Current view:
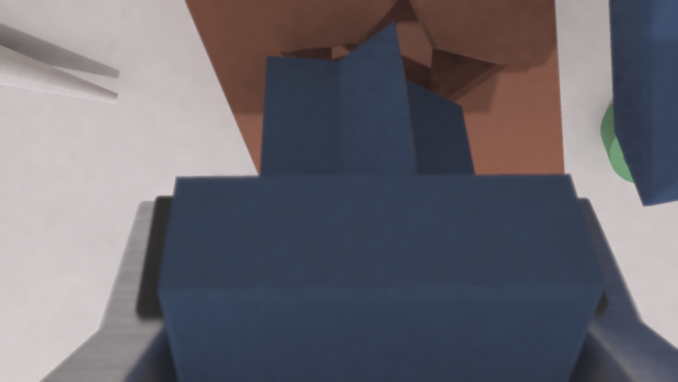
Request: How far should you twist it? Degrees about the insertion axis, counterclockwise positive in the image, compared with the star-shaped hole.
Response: +14
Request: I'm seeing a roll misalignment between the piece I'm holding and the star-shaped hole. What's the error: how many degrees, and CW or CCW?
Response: 14° CW
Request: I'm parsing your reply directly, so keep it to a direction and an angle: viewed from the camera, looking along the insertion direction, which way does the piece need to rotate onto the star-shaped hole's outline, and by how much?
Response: counterclockwise 14°
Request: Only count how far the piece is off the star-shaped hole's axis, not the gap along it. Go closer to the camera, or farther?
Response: Closer.
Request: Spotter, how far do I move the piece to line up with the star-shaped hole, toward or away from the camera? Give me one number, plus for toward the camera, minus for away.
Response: +0.8 mm
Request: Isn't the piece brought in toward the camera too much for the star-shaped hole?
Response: No
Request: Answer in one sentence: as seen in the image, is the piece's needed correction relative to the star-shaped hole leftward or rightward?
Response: Its needed correction is rightward.
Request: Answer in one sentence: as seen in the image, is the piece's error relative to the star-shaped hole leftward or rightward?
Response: Its error is leftward.
